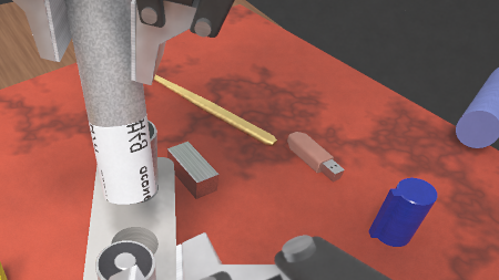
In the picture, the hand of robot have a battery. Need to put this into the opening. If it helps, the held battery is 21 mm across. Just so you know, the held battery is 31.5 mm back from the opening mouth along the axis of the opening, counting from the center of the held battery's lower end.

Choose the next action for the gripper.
Tilt the battery's top 4 degrees to the right and 18 degrees nearer to the camera, pivoting on its tip. Then push it straight in.
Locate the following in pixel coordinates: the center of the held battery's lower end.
(130, 192)
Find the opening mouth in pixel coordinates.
(134, 244)
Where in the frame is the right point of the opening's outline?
(158, 242)
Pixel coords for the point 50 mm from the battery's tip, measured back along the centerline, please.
(108, 56)
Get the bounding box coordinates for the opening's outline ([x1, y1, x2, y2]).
[111, 226, 158, 262]
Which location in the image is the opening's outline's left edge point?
(111, 246)
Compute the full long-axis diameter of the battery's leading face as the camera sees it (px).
53 px
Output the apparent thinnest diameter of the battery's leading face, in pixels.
23 px
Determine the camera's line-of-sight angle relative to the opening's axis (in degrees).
41 degrees
